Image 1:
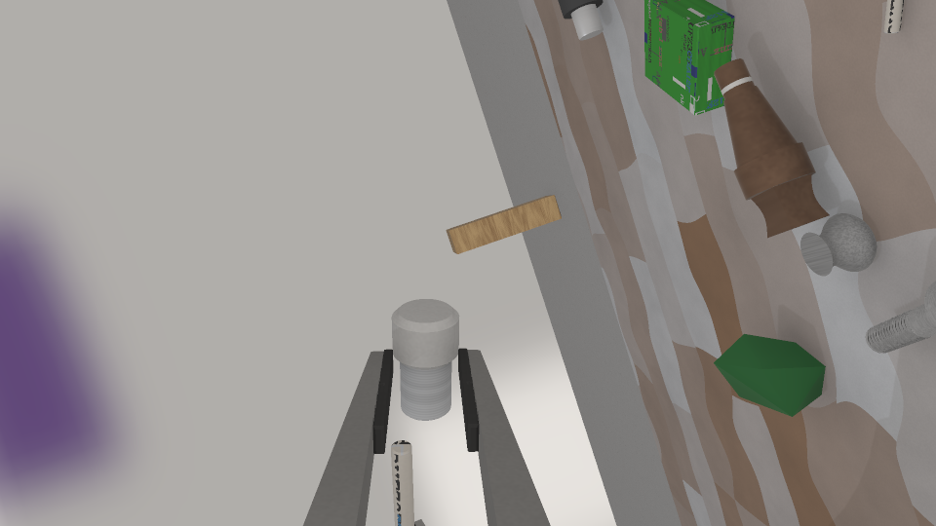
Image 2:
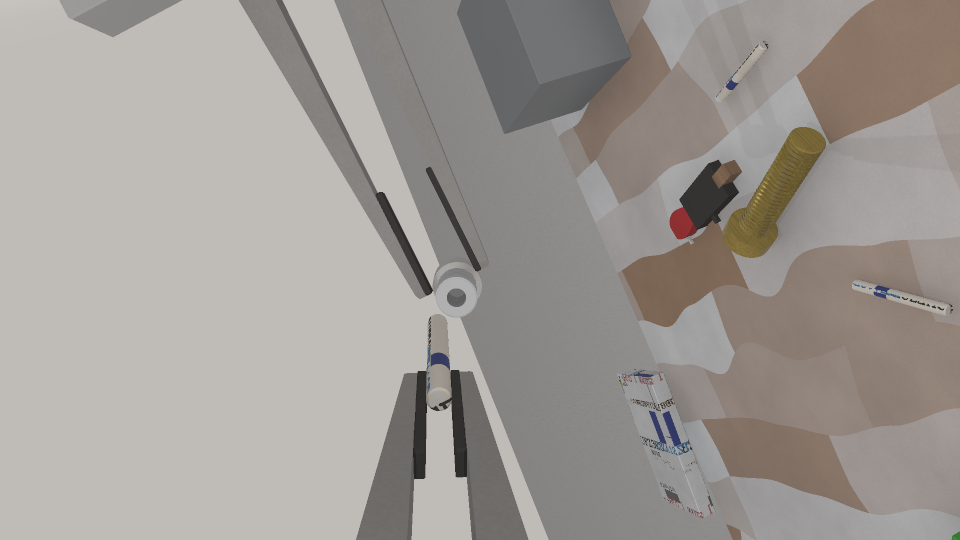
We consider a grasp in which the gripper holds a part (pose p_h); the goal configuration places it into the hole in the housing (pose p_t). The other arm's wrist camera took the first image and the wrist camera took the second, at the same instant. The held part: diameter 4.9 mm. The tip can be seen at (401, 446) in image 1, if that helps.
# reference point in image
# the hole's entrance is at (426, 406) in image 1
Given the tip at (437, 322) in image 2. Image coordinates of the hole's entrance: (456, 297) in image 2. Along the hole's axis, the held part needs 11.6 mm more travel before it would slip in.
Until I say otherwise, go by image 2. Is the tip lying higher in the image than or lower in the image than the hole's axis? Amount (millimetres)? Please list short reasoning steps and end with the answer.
Tip at (437, 322), hole at (456, 297)
Gap along the axis ≈ 11.6 mm
Pushed straight in, it lands at (439, 311)
Its miss has a component of 13.4 px down in the image
Scale that way ≈ 3.62 px/mm
Offset = 13.4 / 3.62 = 3.7 mm
Answer: lower, 3.7 mm
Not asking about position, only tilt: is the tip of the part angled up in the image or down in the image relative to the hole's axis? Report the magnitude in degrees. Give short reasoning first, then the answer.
Tip at (437, 322)
30 mm back along its center line: (438, 370)
If it were straight, that would be at (431, 361)
The difference has a component of 9.8 px down in the image
At about 4.58 px/mm, that's 9.8 / 4.58 = 2.1 mm
Its back end leans asin(2.1 / 30) = 4° that way, so its tip points up in the image
Answer: up, 4°
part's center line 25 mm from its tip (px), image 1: (404, 522)
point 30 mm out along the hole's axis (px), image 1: (426, 511)
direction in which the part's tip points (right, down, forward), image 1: [0.01, -0.89, -0.45]
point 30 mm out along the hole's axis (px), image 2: (454, 328)
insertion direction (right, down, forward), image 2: [-0.02, -0.19, 0.98]
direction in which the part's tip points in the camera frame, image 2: [-0.07, -0.26, 0.96]
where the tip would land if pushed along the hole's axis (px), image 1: (400, 403)
